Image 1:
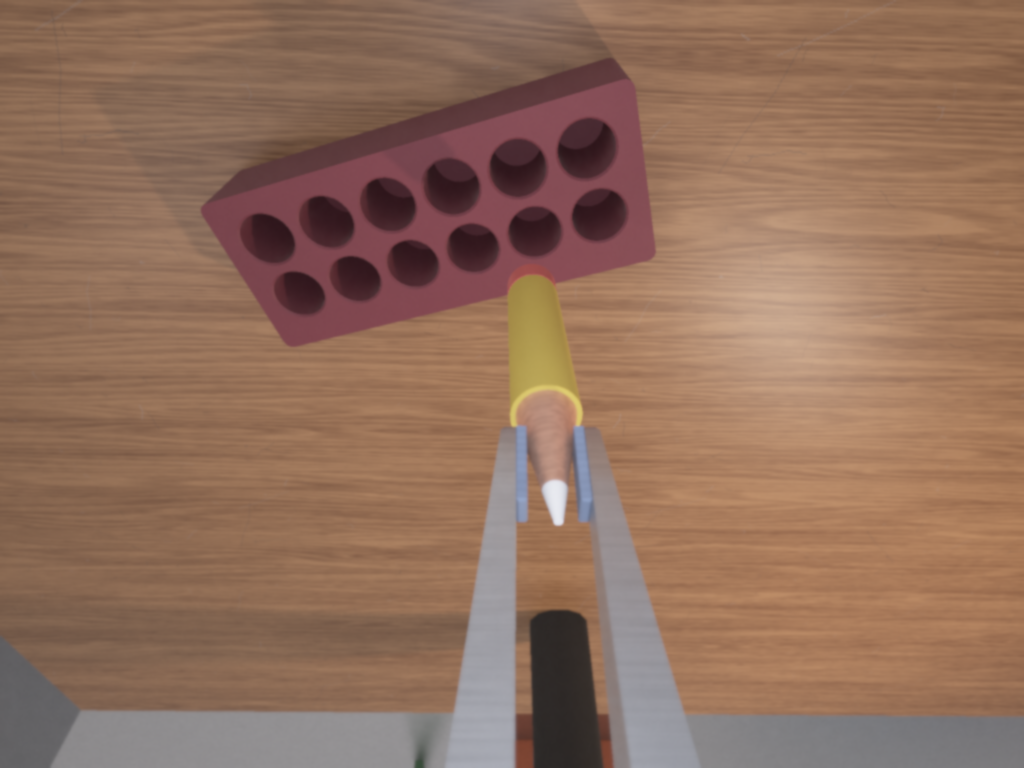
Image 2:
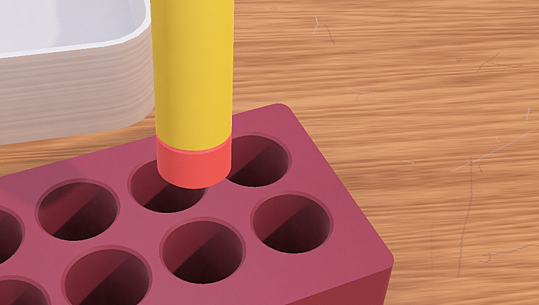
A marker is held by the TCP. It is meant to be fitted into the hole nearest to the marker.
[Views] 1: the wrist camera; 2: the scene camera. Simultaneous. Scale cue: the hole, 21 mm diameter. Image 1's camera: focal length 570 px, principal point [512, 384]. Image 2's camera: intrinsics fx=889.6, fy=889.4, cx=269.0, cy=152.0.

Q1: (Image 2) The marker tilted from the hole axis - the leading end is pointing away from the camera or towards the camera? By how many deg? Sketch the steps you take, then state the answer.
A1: If it were straight, the marker would be seen about 44° from end-on
It's seen about 52° from end-on
Its back end leans 52 - 44 = 8° away from the camera, so its leading end points towards the camera
So: towards, 8°

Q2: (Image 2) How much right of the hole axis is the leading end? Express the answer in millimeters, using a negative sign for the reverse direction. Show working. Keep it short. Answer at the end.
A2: Leading end at [194, 168], hole at [202, 249]
Gap along the axis ≈ 34.3 mm
Pushed straight in, it lands at [195, 262]
Its miss has a component of 7.8 px left
Scale that way ≈ 3.9 px/mm
Offset = 7.8 / 3.9 = 2.0 mm
So: -2.0

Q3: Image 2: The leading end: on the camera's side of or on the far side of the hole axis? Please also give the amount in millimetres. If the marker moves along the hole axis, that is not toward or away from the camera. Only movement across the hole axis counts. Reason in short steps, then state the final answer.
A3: Image 2: leading end at [194, 168], hole at [202, 249]
Image 1: leading end at [531, 285], hole at [534, 233]
Let g be the gap along the axis, d the offset away from image 2's camera, and s the offset to the right in image 2
s ≈ -2.0 mm
In image 2 it looks 18.4 mm out along the axis: 0.63 g + 0.77 d + 0.01 s = 18.4
In image 1 it looks 17.7 mm out along the axis: 0.42 g - 0.89 d + 0.19 s = 17.7
Solving: g = 34.3 mm, d = -4.1 mm
So: camera's side, 4.1 mm
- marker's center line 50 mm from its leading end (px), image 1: [539, 354]
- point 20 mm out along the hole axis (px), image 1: [536, 256]
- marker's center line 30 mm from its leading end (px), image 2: [193, 54]
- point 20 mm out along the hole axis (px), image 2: [202, 196]
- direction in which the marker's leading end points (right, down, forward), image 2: [-0.04, 0.80, 0.60]
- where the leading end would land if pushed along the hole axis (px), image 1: [528, 242]
